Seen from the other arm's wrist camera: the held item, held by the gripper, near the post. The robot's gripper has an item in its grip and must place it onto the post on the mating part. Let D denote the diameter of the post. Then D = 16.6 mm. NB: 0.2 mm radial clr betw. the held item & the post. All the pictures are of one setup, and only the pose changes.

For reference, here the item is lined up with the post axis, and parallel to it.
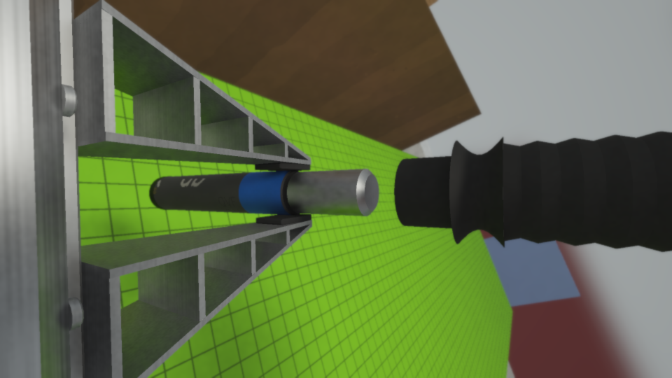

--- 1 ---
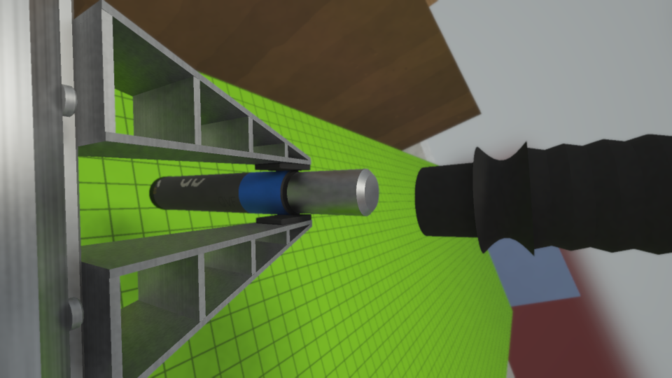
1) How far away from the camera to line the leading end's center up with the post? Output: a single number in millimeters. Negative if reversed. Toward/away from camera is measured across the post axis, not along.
-1.2
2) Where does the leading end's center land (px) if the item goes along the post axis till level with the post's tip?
(373, 200)
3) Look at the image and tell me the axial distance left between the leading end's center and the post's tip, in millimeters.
17.8

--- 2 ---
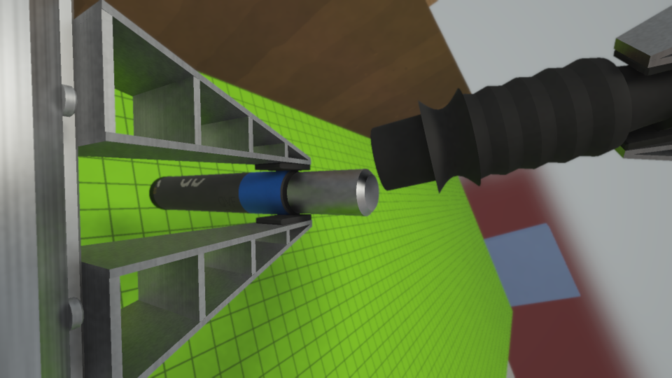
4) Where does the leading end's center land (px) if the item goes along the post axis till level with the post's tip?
(371, 160)
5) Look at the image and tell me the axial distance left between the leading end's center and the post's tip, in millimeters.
3.0

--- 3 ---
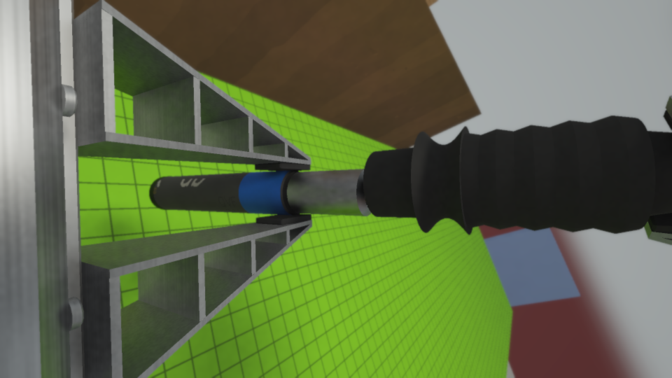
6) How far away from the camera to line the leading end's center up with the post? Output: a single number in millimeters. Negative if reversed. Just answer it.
+2.4
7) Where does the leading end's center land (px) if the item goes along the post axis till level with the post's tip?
(369, 184)
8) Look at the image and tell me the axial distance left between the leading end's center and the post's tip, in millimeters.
2.9

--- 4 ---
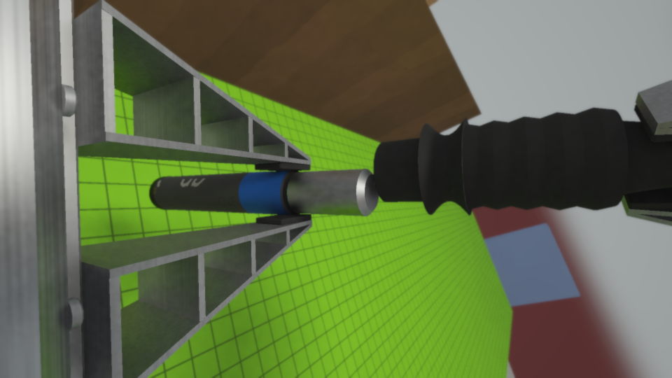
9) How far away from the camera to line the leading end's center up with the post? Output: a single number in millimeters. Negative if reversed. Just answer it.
-7.8
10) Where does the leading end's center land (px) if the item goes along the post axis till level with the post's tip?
(380, 172)
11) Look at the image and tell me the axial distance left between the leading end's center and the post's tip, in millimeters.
1.8

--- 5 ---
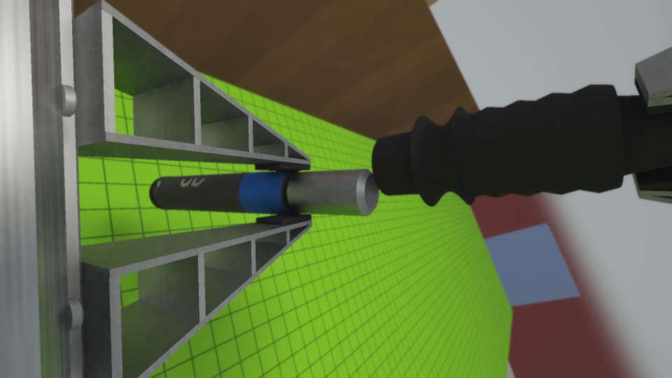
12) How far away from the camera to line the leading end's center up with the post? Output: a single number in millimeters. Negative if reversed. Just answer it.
-9.9
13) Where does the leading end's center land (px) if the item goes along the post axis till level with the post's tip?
(382, 166)
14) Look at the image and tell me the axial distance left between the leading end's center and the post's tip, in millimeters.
1.7

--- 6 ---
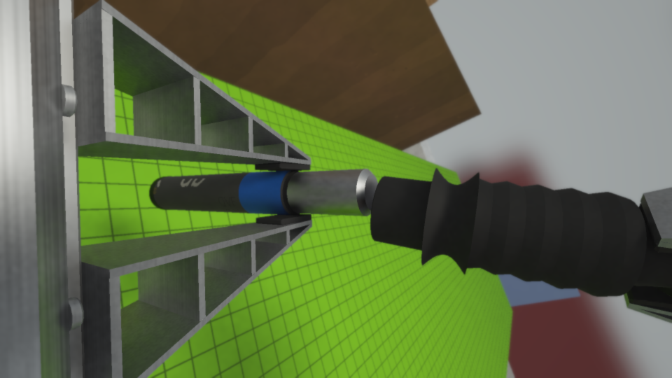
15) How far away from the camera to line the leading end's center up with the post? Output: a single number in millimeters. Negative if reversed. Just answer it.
+1.7
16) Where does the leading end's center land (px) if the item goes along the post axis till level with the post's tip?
(370, 208)
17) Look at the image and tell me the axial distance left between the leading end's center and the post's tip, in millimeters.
3.5

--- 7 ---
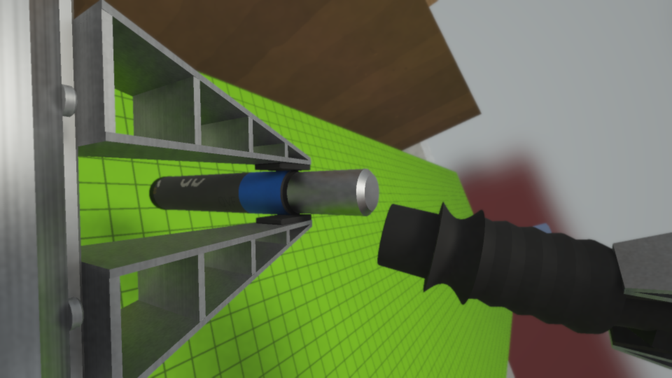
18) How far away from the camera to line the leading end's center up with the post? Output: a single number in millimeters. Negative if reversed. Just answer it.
-4.5
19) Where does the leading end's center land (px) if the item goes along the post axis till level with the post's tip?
(376, 233)
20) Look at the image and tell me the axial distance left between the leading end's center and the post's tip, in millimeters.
3.4
